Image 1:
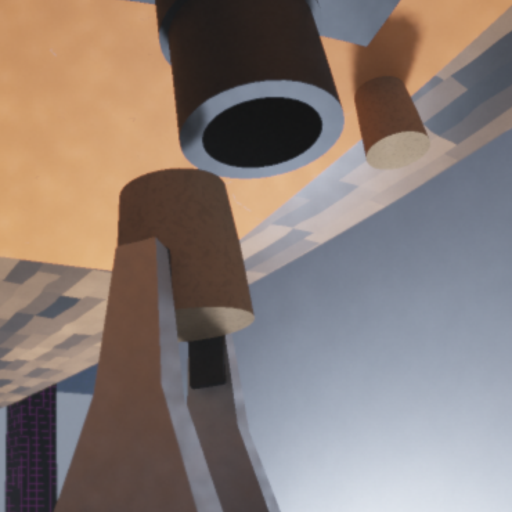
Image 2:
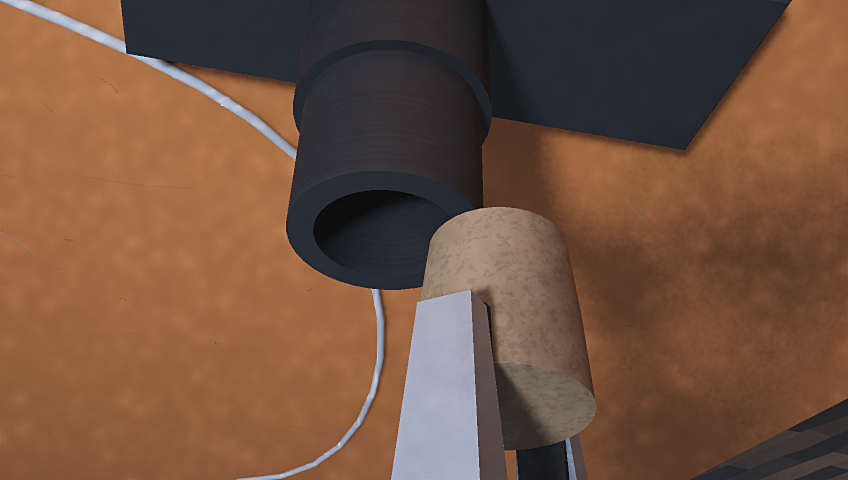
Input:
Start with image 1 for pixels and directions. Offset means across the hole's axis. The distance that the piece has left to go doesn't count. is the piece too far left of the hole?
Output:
yes

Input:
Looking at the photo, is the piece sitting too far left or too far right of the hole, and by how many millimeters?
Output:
Too far left, 19 mm

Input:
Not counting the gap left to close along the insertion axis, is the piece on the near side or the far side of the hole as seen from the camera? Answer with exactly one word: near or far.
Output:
far

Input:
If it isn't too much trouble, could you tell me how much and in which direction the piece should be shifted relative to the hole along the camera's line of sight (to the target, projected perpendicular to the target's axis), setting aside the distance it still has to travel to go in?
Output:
4 mm toward the camera

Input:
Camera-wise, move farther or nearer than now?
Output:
Nearer

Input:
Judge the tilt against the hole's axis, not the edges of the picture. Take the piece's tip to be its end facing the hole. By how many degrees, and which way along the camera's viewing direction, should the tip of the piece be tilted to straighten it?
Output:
3° away from the camera
